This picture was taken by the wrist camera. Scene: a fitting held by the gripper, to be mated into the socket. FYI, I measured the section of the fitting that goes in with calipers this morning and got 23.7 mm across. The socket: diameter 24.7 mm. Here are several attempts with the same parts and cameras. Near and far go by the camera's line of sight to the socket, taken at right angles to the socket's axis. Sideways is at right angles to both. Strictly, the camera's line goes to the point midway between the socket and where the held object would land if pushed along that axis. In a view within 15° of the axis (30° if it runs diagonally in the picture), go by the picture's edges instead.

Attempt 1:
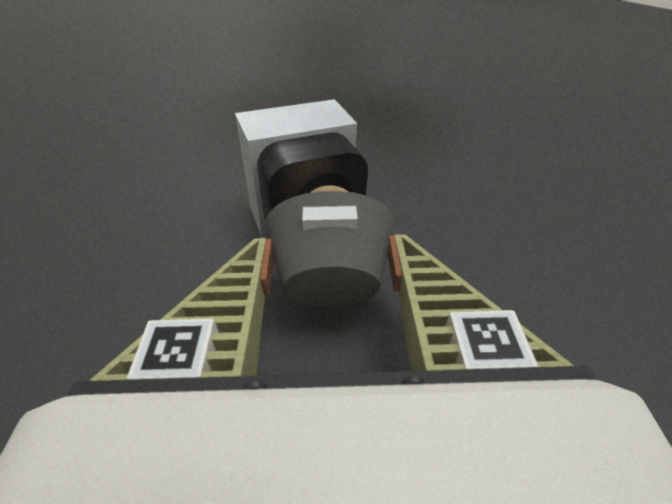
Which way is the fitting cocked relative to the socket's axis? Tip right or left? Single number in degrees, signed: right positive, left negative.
18
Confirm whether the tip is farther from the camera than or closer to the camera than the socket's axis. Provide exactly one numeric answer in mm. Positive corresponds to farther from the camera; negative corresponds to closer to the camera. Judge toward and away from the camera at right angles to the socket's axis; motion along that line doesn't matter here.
0
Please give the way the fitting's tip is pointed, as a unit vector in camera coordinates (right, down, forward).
[-0.03, -0.71, 0.71]

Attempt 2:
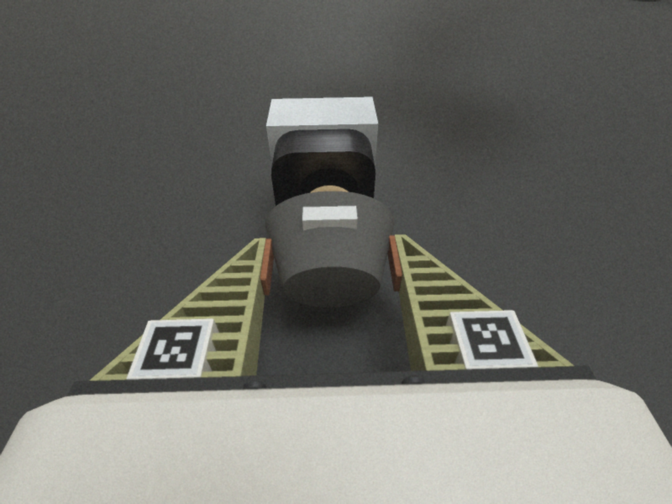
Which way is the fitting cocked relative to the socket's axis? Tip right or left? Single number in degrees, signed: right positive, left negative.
0
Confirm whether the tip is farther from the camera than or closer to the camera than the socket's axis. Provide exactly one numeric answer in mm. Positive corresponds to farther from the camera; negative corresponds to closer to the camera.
0
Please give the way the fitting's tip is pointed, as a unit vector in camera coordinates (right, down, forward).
[-0.03, -0.71, 0.71]

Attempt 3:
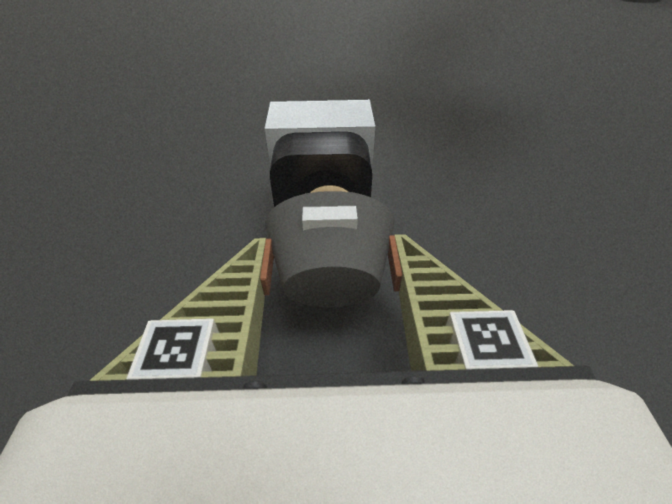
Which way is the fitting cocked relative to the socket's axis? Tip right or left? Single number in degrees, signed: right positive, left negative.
0
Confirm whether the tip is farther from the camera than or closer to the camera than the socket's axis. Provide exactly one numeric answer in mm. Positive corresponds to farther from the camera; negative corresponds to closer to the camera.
-2
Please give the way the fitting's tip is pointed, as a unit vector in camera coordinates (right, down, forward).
[-0.03, -0.71, 0.71]

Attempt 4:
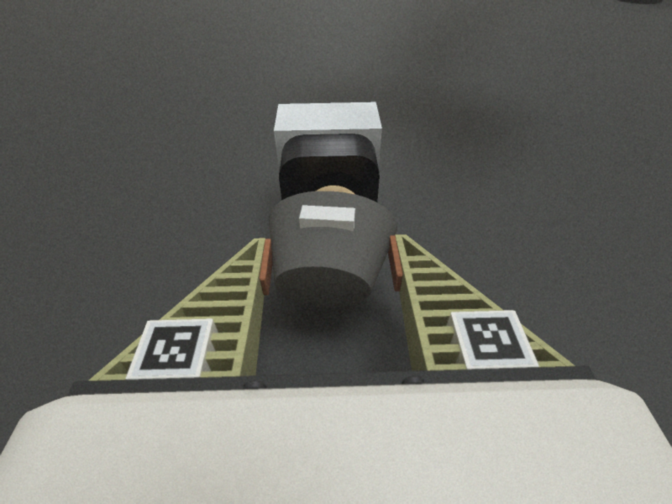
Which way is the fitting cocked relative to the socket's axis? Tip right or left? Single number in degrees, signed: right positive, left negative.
7
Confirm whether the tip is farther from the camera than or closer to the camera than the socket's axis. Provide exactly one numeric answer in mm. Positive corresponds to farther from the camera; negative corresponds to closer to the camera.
-4
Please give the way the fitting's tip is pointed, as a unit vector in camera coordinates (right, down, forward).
[0.10, -0.71, 0.70]

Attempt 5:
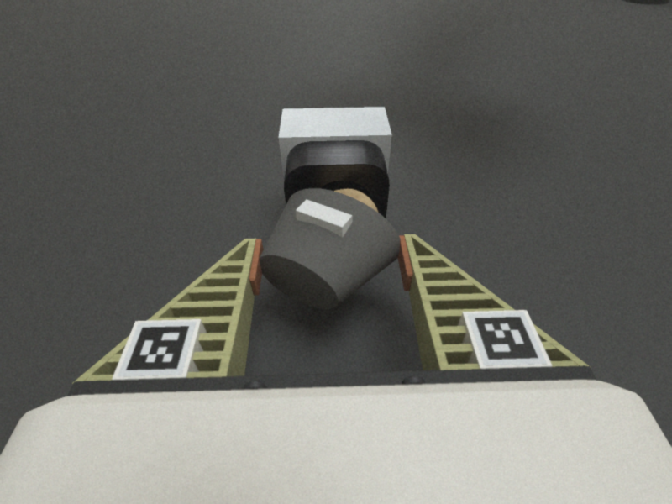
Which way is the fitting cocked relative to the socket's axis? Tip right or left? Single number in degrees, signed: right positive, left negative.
31
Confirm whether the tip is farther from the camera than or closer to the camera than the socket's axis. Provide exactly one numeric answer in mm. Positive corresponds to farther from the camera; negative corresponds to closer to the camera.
-2
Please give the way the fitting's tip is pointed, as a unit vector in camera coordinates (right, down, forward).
[0.49, -0.62, 0.61]

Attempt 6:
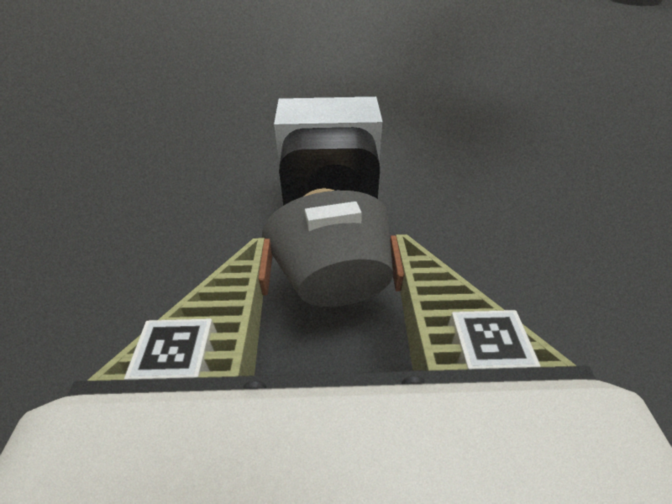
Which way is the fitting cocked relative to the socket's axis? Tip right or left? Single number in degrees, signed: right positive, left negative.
-11
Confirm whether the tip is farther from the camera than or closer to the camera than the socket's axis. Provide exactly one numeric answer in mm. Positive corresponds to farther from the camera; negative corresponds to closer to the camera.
0
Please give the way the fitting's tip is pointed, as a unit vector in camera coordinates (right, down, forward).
[-0.22, -0.64, 0.74]

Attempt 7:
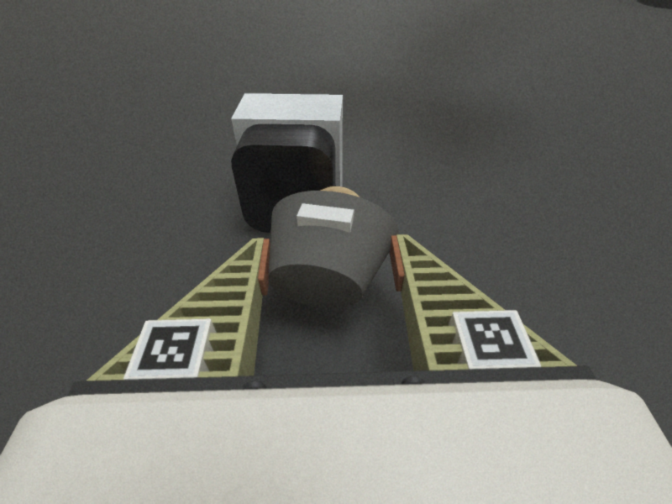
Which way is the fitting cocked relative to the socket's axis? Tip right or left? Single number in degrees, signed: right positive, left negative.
8
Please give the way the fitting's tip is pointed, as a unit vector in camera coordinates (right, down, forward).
[0.20, -0.69, 0.70]

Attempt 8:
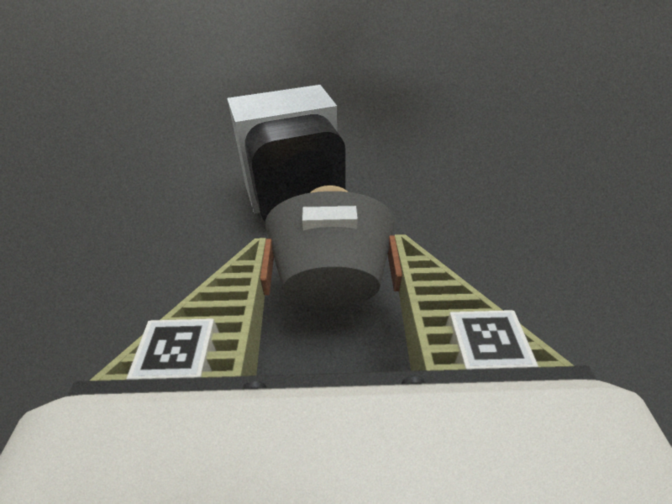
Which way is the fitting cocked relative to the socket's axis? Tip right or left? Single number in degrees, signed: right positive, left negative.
16
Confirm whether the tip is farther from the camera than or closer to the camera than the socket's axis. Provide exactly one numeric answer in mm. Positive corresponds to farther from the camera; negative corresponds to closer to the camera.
-1
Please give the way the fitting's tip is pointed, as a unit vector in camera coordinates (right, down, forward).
[-0.03, -0.71, 0.71]
